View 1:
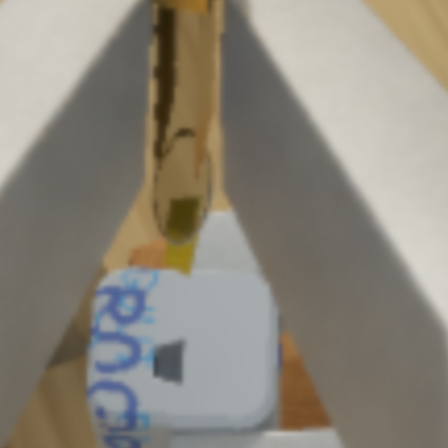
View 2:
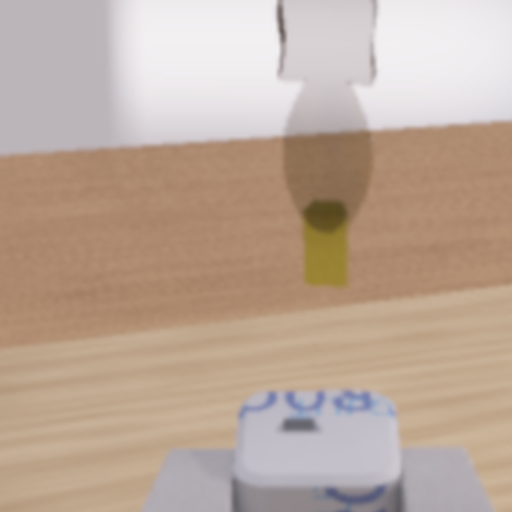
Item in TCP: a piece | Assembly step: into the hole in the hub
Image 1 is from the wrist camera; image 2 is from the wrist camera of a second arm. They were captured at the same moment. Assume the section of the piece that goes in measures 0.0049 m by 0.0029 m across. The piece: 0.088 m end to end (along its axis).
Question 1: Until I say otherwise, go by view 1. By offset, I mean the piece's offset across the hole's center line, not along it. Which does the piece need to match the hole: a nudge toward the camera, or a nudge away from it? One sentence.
It needs a nudge toward the camera.

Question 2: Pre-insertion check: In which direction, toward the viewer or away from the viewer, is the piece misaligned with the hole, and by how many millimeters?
Away from the viewer, 3.1 mm

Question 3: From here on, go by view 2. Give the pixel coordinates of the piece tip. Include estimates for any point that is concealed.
(327, 280)

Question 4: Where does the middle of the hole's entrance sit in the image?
(297, 424)

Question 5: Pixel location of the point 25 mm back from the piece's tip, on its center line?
(327, 68)

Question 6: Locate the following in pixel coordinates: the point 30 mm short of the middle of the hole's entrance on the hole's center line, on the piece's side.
(294, 190)

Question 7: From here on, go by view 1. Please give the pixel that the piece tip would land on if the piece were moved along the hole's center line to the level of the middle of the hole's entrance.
(191, 332)

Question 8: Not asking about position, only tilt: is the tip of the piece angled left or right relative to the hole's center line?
left

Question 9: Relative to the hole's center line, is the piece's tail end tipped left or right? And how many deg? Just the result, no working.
right, 4 deg

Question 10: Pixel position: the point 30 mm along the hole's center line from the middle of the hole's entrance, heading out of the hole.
(149, 242)

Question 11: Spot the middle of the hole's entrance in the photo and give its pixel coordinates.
(168, 361)

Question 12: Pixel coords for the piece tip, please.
(181, 254)

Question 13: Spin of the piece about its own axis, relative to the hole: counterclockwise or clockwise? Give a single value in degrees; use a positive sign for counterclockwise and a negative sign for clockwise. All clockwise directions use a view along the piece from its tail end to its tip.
-9

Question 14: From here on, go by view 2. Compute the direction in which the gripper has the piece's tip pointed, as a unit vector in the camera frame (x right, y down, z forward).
[-0.01, 0.83, 0.56]

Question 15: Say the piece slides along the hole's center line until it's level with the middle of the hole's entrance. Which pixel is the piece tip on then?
(327, 434)

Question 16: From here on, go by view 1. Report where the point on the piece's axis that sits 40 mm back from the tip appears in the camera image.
(186, 62)
